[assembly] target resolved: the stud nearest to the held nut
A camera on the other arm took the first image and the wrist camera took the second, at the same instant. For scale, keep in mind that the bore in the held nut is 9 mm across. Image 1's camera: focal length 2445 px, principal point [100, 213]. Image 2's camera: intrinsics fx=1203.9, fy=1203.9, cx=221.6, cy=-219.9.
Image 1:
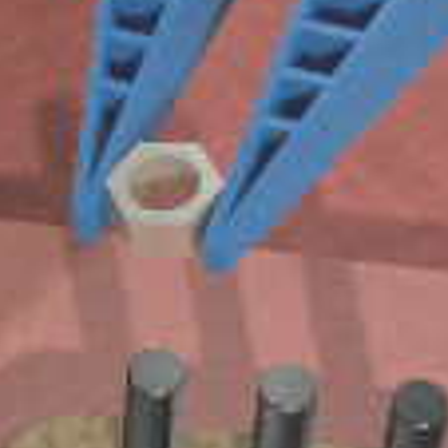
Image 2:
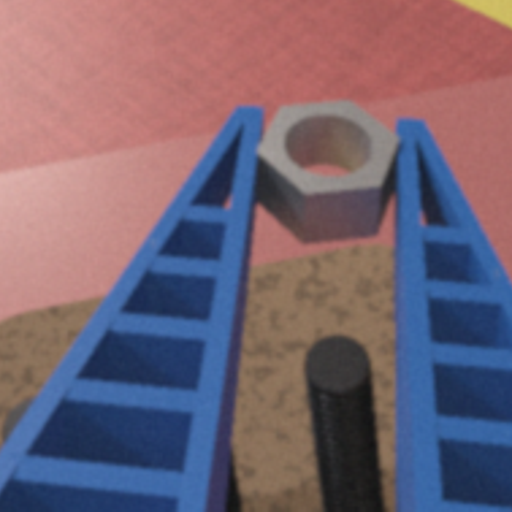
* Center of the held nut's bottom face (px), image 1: [167, 217]
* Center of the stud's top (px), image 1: [156, 370]
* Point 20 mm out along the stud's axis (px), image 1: [165, 278]
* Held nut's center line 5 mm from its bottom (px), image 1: [164, 191]
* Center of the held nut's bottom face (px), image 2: [326, 196]
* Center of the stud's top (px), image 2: [336, 362]
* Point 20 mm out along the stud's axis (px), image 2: [322, 238]
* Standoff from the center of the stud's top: 28.8 mm
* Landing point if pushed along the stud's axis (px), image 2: [346, 381]
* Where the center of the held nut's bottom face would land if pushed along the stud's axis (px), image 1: [155, 354]
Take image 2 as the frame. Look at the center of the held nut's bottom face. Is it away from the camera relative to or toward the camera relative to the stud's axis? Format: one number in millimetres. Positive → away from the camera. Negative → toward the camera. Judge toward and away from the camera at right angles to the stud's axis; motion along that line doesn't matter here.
-2.6
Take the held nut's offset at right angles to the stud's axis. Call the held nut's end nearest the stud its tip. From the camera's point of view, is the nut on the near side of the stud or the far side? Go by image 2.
The near side.
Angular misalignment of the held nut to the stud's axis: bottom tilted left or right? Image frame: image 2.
Left
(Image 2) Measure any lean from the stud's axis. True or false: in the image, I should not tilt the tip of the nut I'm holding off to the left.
True
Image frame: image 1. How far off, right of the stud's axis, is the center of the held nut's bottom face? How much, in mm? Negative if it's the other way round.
-0.4
